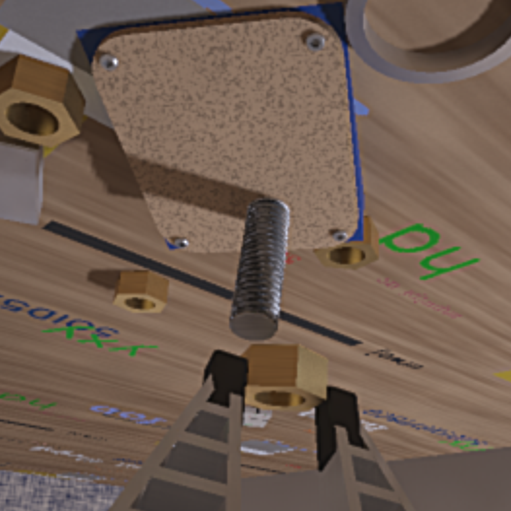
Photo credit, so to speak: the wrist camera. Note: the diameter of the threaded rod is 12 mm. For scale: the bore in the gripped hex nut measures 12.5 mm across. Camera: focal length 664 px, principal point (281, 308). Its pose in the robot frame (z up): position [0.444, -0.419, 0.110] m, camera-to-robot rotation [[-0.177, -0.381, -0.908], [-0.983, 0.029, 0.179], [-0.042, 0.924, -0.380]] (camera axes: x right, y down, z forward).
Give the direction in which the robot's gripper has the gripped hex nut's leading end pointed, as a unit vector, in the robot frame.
[-0.04, -0.02, -1.00]

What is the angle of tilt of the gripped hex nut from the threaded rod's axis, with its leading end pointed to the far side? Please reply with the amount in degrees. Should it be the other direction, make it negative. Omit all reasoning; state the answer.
-12

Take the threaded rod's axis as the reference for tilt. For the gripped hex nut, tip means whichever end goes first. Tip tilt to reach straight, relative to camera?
12° away from the camera.

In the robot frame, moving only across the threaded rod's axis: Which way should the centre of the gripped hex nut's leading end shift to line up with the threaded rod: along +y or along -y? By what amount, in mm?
+y, 6 mm

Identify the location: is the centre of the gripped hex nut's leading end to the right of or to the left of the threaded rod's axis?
right

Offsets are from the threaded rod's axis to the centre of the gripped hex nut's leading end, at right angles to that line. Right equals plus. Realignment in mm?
-8 mm

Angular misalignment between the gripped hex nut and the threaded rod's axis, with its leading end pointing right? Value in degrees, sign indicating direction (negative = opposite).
-2

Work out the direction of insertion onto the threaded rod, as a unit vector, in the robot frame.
[-0.25, 0.00, -0.97]

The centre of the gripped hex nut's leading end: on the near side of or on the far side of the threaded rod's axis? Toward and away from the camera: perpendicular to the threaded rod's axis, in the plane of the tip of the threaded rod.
far side

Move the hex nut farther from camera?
No

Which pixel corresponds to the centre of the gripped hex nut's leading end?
(282, 358)

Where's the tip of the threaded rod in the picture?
(253, 328)

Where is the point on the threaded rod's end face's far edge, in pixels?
(251, 341)

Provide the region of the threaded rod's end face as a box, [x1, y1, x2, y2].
[229, 314, 277, 342]

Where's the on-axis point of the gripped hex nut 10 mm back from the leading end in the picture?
(279, 398)

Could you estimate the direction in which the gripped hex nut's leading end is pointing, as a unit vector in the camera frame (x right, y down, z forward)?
[0.07, -0.91, 0.41]

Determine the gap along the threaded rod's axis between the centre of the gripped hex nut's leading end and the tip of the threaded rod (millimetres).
4 mm

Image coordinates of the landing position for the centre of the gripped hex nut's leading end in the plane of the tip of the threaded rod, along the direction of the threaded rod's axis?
(283, 343)

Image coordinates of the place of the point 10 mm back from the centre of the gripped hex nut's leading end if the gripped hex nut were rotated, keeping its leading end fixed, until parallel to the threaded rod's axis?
(278, 394)
